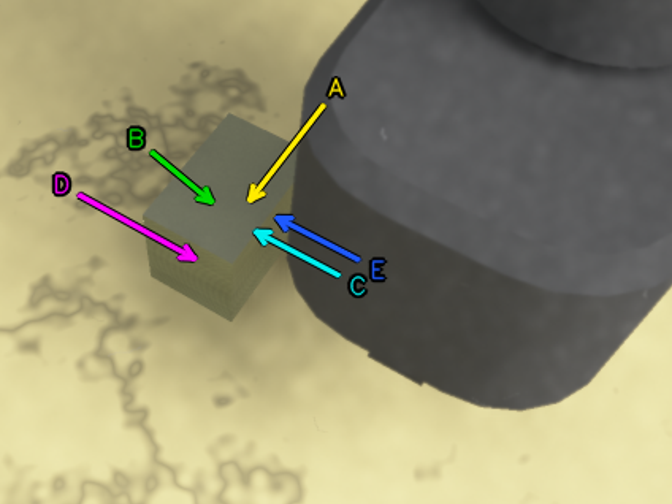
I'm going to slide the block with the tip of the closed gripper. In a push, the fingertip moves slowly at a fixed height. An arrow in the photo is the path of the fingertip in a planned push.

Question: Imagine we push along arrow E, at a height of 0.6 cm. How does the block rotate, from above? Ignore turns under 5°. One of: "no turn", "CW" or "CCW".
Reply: CCW
